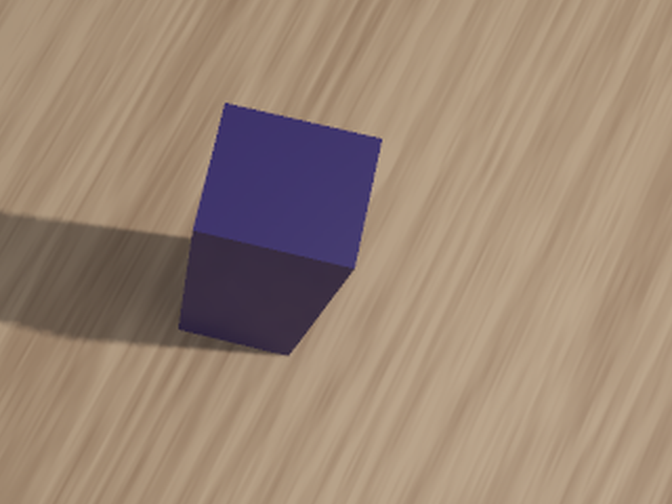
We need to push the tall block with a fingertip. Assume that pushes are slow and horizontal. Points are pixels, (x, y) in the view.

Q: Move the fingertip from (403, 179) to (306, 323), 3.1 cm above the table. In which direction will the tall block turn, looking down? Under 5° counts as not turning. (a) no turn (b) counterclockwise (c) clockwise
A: c
